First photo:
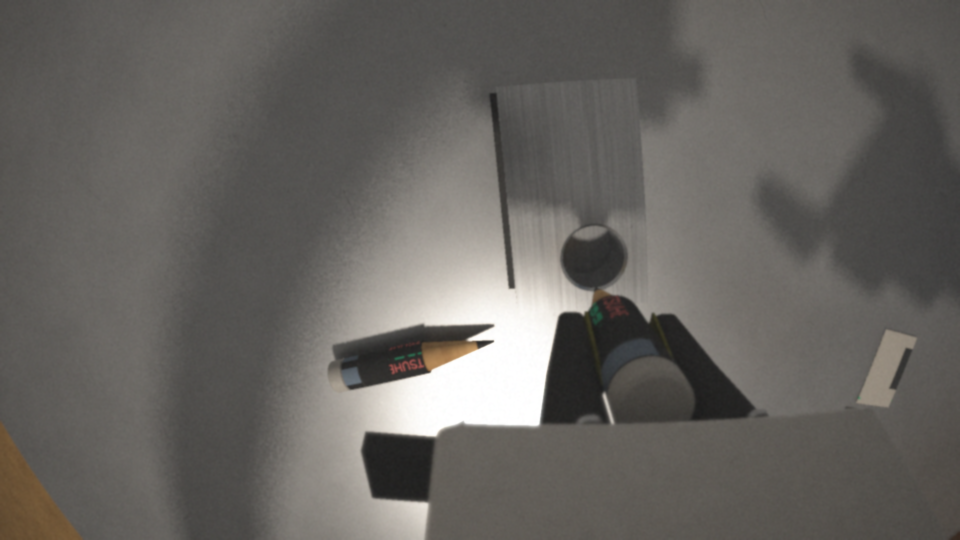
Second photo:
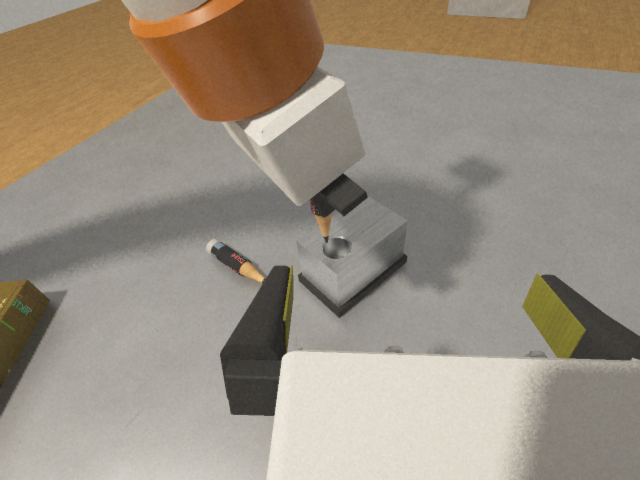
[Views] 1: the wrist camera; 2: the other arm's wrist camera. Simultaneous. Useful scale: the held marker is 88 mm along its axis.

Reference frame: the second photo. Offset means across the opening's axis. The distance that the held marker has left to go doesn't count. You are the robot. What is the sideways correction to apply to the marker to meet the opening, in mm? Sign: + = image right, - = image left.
+8 mm
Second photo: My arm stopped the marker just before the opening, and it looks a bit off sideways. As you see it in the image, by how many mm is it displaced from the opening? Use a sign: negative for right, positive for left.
+8 mm
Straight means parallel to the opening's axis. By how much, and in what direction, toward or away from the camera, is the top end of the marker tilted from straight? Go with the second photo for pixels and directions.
2° away from the camera
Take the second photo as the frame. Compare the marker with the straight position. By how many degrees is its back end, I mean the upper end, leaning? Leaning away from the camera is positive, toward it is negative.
+2°
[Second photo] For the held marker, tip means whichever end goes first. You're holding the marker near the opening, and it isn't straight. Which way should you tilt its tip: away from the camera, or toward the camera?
away
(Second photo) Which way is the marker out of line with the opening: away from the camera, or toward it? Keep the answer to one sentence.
It is out of line toward the camera.
